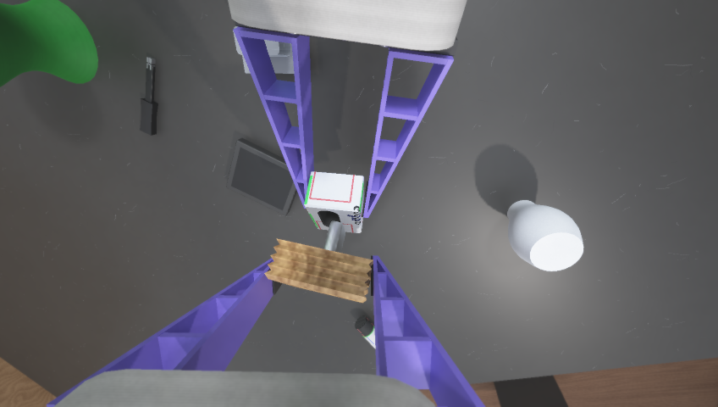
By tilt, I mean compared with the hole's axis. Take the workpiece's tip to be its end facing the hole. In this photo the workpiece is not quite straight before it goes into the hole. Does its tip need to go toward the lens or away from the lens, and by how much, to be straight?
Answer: Away from the lens, 2°
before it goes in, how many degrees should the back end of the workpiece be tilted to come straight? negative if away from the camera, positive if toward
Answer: +2°
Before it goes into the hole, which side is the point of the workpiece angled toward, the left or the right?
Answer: It's angled toward the right.
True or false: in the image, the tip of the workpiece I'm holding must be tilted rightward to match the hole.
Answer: False
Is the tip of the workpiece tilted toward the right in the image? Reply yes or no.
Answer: yes
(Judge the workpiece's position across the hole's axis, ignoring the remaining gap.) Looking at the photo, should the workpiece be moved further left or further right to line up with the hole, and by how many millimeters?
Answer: Further left, 6.4 mm
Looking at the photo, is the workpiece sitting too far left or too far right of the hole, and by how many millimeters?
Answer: Too far right, 6.4 mm
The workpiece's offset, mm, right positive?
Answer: 6.4 mm
